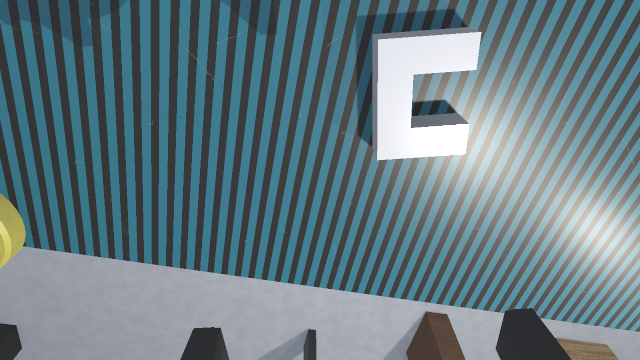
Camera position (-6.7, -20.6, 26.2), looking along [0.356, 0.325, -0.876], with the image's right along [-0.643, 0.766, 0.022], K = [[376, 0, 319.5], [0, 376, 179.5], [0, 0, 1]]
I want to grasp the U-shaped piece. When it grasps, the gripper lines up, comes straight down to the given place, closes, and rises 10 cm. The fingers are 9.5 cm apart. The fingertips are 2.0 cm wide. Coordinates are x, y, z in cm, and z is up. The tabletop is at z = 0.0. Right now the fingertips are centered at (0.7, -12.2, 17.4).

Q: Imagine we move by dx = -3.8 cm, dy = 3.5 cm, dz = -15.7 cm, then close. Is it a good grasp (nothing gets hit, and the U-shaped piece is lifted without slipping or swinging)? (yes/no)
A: yes

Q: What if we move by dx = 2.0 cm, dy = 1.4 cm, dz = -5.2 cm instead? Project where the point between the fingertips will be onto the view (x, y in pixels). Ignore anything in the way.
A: (342, 281)

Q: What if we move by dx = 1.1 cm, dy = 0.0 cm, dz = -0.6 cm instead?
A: (340, 340)
